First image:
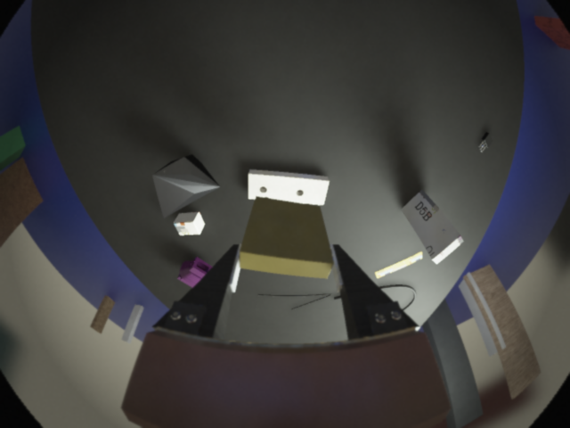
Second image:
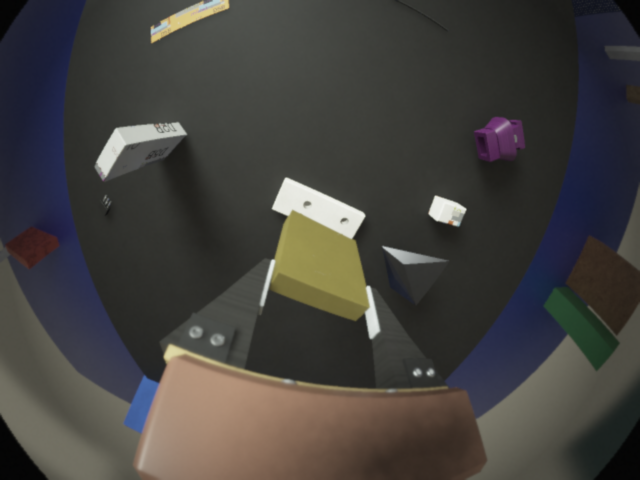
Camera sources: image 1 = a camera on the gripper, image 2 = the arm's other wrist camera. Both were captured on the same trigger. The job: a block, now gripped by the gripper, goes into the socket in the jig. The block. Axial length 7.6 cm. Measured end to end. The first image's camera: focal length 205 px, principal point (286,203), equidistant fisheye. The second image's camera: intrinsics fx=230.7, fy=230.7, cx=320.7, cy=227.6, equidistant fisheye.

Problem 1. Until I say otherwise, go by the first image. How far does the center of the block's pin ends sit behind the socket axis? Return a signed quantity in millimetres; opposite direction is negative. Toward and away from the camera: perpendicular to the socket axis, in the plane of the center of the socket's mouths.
-4

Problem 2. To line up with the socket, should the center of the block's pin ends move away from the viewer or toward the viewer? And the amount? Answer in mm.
Away, 4 mm

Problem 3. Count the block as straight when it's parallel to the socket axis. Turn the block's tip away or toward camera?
toward

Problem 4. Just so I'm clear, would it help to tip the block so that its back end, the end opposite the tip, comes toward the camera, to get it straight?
No

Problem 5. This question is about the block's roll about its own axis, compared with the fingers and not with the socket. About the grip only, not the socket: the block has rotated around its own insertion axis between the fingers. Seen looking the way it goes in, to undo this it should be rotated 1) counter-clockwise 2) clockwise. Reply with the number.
1

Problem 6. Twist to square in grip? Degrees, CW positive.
-10°

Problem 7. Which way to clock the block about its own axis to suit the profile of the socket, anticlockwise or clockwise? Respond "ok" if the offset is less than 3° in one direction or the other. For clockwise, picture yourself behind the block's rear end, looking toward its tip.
Anticlockwise
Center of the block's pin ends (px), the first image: (286,203)
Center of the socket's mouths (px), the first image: (281,191)
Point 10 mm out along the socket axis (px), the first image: (281,196)
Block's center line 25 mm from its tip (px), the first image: (286,218)
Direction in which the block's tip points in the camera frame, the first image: [0.01, -0.49, 0.87]
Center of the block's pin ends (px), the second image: (320,226)
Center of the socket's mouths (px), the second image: (326,213)
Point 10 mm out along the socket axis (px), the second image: (327,217)
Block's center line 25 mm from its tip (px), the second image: (320,244)
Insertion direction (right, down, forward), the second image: [-0.03, -0.42, 0.91]
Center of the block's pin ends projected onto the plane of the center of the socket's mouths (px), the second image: (319,214)
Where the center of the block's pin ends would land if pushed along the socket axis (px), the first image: (286,188)
